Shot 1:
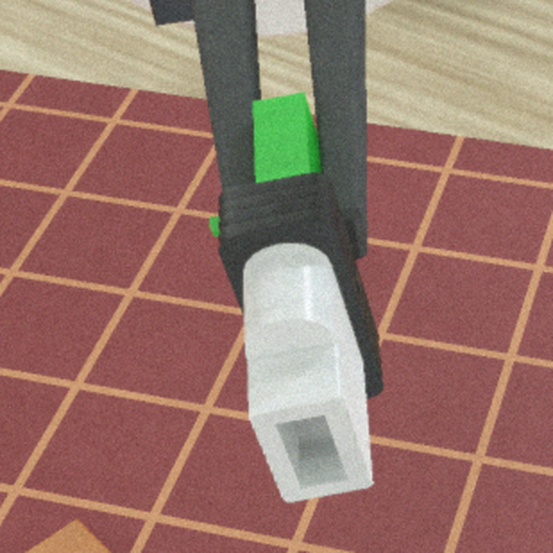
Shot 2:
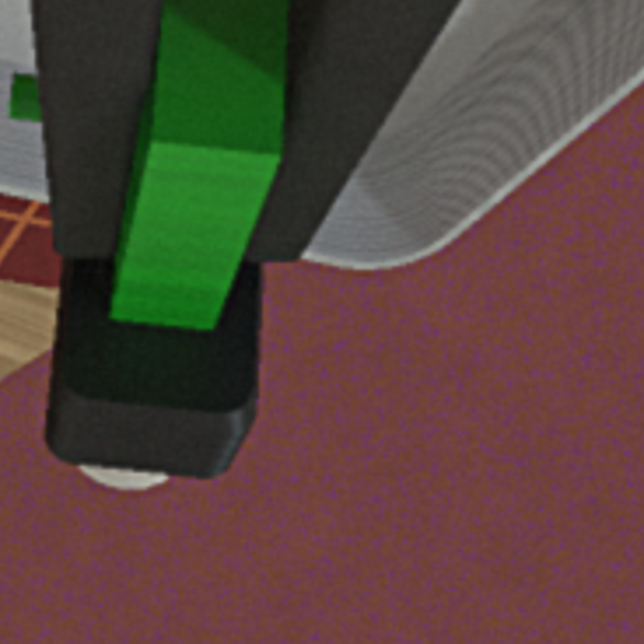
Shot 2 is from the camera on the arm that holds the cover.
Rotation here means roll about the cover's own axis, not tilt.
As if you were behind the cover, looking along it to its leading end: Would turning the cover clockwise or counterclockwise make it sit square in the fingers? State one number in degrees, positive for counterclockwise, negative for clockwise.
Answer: 5
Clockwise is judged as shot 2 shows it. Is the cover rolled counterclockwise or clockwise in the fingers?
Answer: Clockwise
